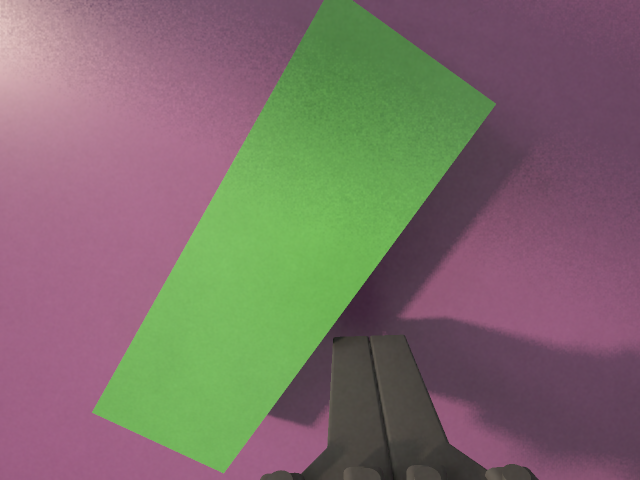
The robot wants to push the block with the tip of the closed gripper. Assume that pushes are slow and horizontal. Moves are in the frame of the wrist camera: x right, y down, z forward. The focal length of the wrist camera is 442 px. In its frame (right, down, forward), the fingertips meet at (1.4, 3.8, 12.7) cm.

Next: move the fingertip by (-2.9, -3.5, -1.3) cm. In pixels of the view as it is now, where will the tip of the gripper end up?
(263, 252)

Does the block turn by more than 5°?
No

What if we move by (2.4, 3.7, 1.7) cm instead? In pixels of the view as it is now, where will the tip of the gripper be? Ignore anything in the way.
(436, 469)

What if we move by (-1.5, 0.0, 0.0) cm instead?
(316, 371)

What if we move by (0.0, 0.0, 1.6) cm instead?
(363, 356)
